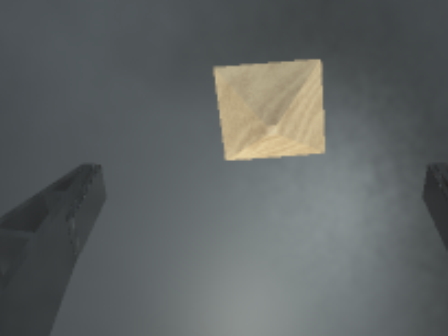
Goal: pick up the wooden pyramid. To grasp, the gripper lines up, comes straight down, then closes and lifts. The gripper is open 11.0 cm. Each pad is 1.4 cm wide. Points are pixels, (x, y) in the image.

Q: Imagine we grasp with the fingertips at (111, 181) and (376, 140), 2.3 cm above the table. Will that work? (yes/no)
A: no
